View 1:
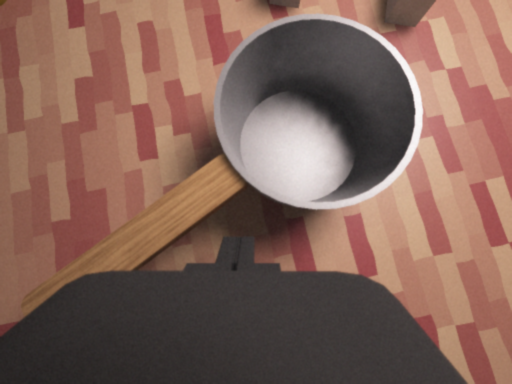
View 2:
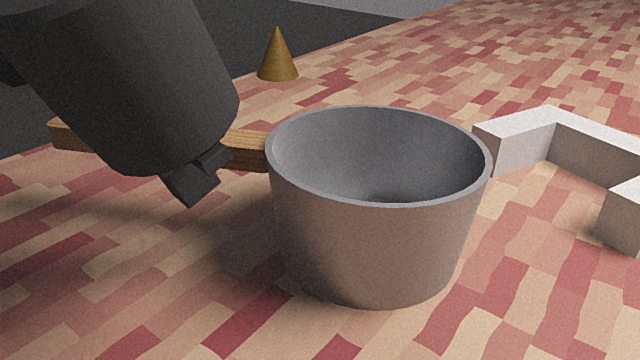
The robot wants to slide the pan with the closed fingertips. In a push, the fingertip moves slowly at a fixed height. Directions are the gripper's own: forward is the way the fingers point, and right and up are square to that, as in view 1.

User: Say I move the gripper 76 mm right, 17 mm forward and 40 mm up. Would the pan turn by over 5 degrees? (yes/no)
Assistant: yes
